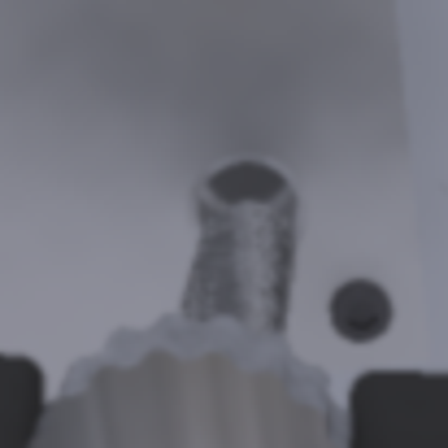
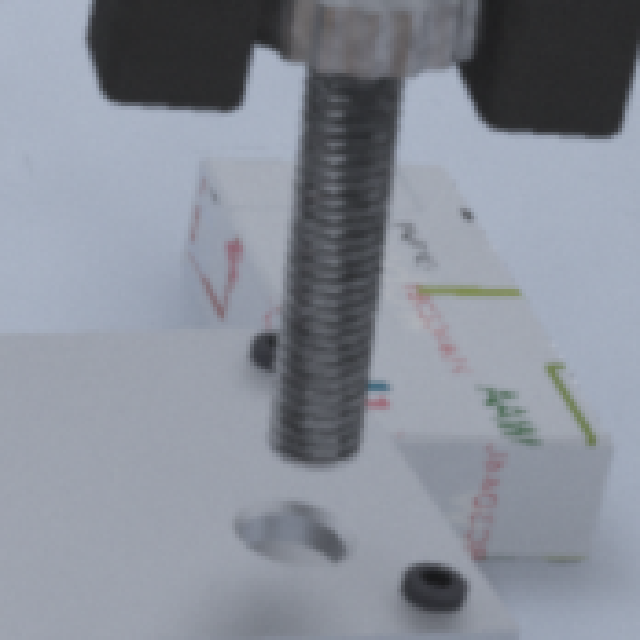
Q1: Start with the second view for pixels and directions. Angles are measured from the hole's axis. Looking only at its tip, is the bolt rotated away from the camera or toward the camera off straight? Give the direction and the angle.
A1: Away from the camera, 2°

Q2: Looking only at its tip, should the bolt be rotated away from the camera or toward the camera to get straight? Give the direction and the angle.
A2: Toward the camera, 2°

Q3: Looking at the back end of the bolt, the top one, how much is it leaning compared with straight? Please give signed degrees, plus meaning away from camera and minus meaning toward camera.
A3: -2°

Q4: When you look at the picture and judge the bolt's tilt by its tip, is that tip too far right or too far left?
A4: The tip is too far right.
